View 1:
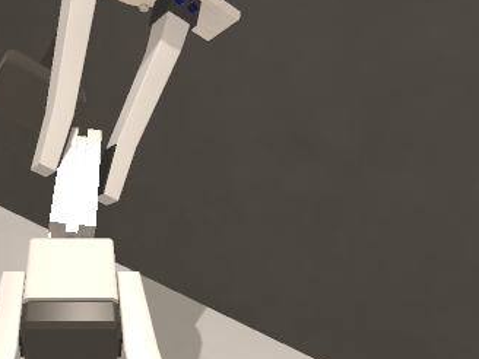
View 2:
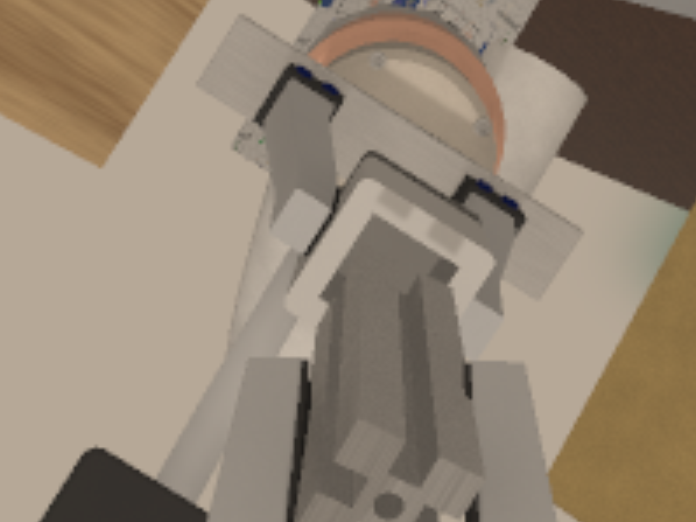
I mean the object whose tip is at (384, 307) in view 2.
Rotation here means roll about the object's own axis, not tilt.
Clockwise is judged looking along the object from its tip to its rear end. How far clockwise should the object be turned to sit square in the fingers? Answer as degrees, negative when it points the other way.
27

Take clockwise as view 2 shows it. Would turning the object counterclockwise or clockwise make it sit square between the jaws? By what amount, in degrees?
27° counterclockwise

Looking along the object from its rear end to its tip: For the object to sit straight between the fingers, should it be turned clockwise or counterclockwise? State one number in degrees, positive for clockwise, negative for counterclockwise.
-27
